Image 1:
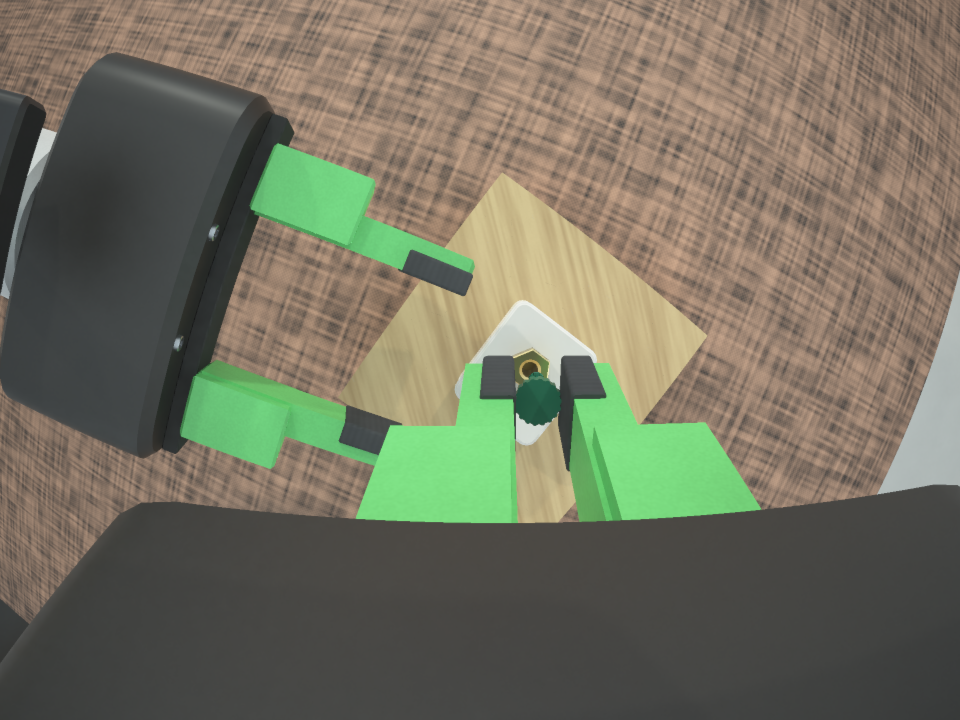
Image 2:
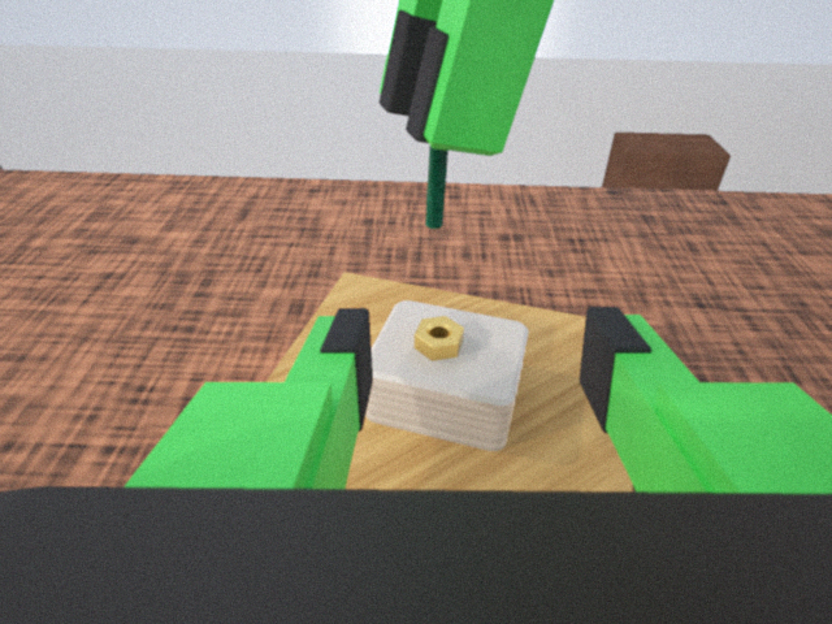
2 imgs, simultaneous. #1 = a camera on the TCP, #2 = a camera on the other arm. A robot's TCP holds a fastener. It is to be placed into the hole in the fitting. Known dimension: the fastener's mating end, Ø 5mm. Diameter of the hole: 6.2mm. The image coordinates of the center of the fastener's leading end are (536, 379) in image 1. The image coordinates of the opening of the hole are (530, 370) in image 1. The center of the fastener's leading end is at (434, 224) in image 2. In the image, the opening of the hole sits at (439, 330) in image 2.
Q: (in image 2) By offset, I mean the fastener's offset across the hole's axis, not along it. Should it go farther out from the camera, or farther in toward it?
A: Farther out from the camera, 1.4 mm.
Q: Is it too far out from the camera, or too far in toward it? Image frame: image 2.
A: Too far in toward the camera, 1.4 mm.
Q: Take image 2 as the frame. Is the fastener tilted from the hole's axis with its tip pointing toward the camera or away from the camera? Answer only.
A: away
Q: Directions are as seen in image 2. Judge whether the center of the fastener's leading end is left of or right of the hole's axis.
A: left
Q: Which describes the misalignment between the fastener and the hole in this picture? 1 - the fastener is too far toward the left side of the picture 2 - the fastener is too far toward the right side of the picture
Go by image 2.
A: 1
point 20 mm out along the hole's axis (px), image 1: (533, 379)
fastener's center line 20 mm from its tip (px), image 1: (537, 392)
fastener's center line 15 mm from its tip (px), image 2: (437, 174)
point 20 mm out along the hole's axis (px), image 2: (442, 278)
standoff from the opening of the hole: 38.5 mm
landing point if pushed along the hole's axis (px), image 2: (430, 332)
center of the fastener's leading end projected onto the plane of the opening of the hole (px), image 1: (529, 361)
